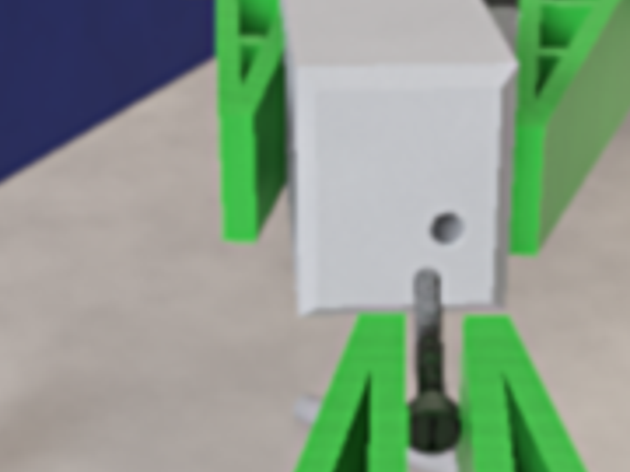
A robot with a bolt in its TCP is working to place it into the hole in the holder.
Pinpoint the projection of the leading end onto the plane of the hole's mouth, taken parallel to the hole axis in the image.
x=402, y=192

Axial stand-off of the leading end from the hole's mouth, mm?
26.3 mm

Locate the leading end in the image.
x=426, y=278

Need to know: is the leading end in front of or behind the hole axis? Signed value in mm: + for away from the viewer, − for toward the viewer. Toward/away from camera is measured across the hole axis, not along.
-6.6

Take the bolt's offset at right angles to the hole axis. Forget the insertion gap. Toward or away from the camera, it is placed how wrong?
Too much toward the camera

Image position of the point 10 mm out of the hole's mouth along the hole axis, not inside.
x=458, y=261

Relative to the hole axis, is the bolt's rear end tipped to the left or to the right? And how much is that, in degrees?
Left, 7.5°

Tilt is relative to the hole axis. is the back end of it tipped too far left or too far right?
left

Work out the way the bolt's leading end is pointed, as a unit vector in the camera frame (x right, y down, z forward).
[-0.01, -0.60, 0.80]

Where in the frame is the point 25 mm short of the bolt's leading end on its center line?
x=431, y=418

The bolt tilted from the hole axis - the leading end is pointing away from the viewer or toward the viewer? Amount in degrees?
Toward, 7.0°

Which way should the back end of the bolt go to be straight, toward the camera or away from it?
Toward the camera, by 7.0°.
